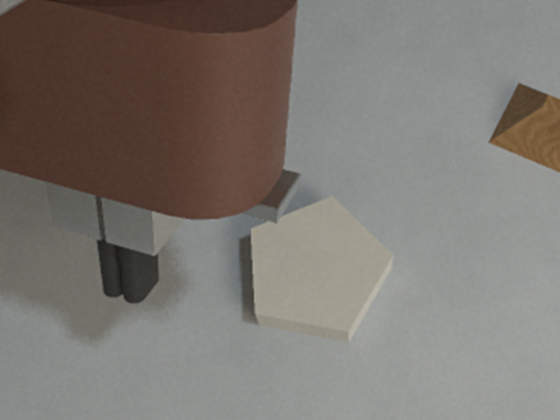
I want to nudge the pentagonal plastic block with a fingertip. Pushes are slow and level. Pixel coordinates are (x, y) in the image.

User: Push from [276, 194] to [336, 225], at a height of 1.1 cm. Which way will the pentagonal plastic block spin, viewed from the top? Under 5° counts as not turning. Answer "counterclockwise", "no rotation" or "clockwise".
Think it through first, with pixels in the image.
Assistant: In the image, it goes mostly right.
The center of mass is at [317, 269].
The push's line passes above the center of mass.
Pushing right, above the center of mass, turns it clockwise.
Answer: clockwise
